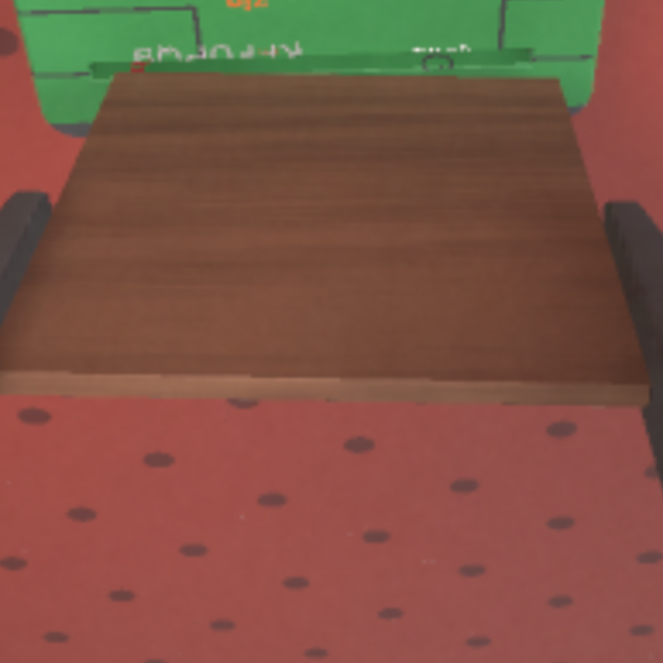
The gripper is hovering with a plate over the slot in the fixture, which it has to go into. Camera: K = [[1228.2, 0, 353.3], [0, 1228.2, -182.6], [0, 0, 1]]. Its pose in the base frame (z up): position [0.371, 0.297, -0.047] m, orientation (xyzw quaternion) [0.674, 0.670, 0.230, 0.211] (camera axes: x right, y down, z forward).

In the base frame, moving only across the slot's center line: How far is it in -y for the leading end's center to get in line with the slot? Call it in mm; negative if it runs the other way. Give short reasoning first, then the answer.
Move right ≈ -4.0 mm, along [0.00, 1.00, 0.00]
Move away from the camera ≈ 0.0 mm, along [1.00, 0.00, 0.00]
y: -4.0 × 1.0 + 0.0 × 0.0 = -4.0 mm
=> 4.0

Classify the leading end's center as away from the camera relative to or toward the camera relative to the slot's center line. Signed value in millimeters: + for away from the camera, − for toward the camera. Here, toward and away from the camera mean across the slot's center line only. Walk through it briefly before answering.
Leading end at (336, 82), slot at (311, 64)
Gap along the axis ≈ 3.8 mm
Pushed straight in, it lands at (336, 63)
Its miss has a component of 0.2 px toward the camera
Scale that way ≈ 4.29 px/mm
Offset = 0.2 / 4.29 = 0.0 mm
=> 0.0

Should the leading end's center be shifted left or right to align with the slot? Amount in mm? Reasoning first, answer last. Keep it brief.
Leading end at (336, 82), slot at (311, 64)
Gap along the axis ≈ 3.8 mm
Pushed straight in, it lands at (336, 63)
Its miss has a component of 24.8 px right
Scale that way ≈ 6.25 px/mm
Offset = 24.8 / 6.25 = 4.0 mm
=> 4.0 mm left

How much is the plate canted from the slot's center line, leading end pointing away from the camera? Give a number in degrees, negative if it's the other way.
21

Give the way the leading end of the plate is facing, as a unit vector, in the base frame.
[0.36, 0.05, -0.93]

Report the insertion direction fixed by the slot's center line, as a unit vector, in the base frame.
[0.00, 0.00, -1.00]

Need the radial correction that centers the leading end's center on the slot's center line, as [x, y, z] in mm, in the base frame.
[0.0, -4.0, 0.0]

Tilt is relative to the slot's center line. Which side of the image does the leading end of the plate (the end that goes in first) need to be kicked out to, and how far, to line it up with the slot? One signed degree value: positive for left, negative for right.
3°
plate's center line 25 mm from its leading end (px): (330, 166)
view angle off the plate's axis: 27°
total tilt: 21°
